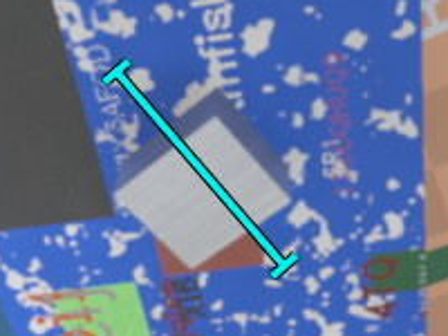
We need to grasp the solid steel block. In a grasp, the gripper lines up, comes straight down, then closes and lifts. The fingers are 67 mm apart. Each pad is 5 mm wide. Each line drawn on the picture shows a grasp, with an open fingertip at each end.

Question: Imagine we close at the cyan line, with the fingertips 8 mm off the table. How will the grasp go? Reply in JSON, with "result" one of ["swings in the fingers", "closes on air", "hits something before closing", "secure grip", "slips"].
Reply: {"result": "secure grip"}
